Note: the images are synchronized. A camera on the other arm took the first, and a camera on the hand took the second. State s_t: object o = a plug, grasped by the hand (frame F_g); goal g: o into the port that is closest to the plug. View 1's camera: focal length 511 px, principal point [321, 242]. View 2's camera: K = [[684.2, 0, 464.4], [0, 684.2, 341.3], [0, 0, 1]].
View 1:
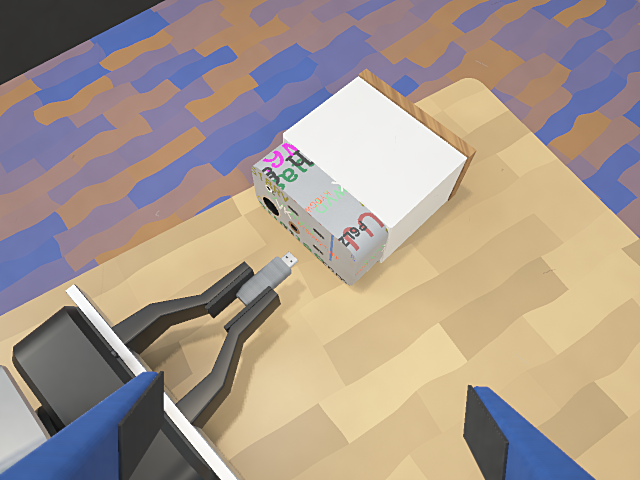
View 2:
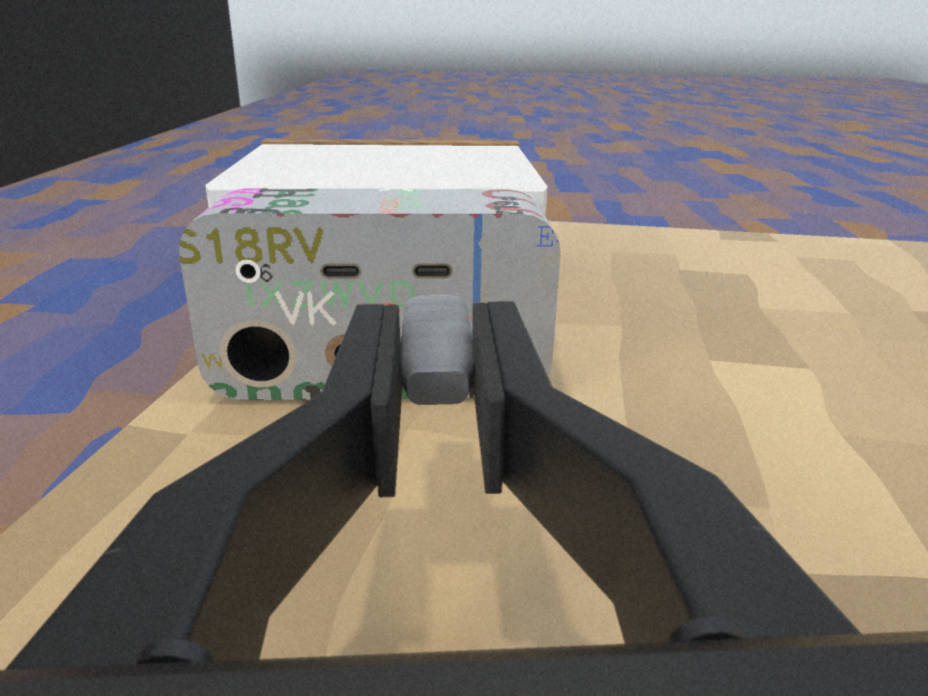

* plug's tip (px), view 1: [293, 256]
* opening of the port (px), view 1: [318, 233]
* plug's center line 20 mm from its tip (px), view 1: [266, 279]
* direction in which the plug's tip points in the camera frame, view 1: [0.71, -0.63, 0.33]
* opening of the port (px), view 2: [432, 270]
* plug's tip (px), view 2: [435, 300]
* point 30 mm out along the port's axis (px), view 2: [433, 321]
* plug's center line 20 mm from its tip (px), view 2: [436, 340]
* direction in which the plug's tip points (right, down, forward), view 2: [-0.05, -0.42, 0.91]
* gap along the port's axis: 20.3 mm
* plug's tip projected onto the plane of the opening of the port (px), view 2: [434, 268]
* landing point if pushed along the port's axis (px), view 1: [319, 233]
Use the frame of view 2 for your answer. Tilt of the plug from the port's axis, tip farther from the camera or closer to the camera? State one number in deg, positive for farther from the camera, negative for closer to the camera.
0
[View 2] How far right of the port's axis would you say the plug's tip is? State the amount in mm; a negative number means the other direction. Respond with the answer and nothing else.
0.6
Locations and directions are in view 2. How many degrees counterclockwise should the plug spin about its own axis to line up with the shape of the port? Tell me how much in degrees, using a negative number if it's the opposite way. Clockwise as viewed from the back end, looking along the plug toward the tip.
-1
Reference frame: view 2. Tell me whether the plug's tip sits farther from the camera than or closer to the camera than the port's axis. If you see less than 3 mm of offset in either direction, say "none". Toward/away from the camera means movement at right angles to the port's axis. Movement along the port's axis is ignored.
none
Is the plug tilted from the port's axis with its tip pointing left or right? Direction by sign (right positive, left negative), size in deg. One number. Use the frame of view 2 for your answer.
0
